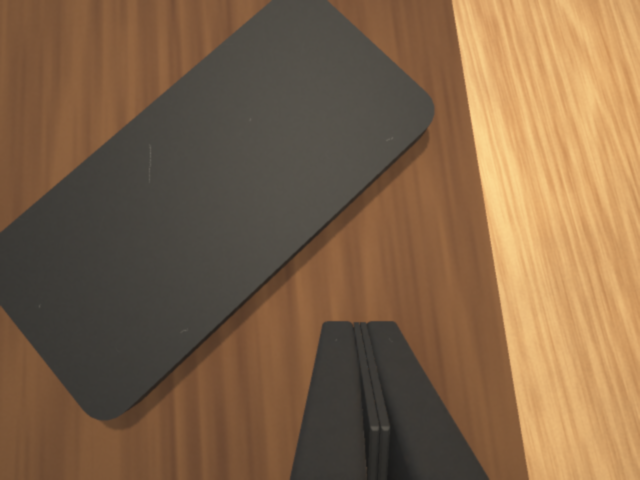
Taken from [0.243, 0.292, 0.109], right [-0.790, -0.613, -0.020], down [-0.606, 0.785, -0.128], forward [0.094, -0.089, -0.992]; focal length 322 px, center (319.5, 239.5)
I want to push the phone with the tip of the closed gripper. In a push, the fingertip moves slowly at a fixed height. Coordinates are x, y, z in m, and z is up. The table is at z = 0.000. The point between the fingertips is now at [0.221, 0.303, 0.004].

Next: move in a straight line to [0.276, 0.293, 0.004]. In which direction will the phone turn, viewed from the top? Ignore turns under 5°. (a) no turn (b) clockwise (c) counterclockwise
a

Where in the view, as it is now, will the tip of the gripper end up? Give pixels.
[244, 224]
